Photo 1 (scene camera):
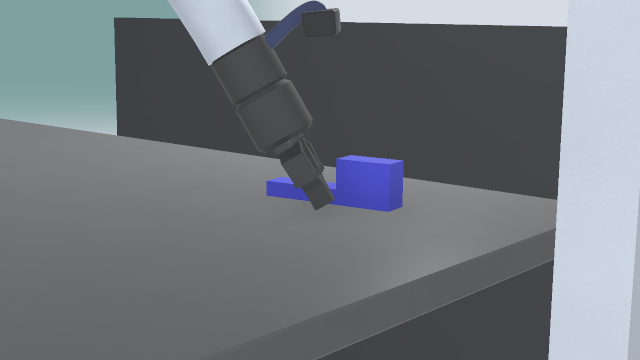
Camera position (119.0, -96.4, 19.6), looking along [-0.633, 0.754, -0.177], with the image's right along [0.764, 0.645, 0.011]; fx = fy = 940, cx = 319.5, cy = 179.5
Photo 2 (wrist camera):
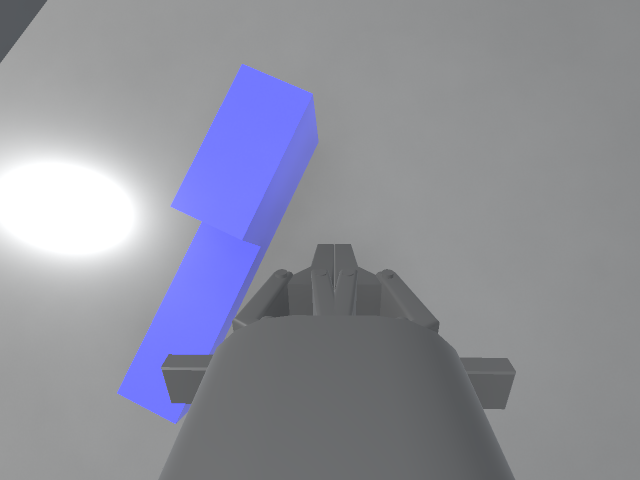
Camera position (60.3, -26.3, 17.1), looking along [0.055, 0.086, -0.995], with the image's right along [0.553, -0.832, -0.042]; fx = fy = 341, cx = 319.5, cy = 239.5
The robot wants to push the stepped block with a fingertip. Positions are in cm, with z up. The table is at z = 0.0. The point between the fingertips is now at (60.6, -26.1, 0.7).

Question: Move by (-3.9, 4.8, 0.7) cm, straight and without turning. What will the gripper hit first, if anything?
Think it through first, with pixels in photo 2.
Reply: Path of the gripper's tip: (334, 262) to (201, 275)
Height above the table: 0.7 cm to 1.4 cm
After 2.7 cm, a finger hits the stepped block at (258, 251).
Answer: The stepped block

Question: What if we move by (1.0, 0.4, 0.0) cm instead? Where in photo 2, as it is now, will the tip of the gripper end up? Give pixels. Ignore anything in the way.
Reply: (337, 241)
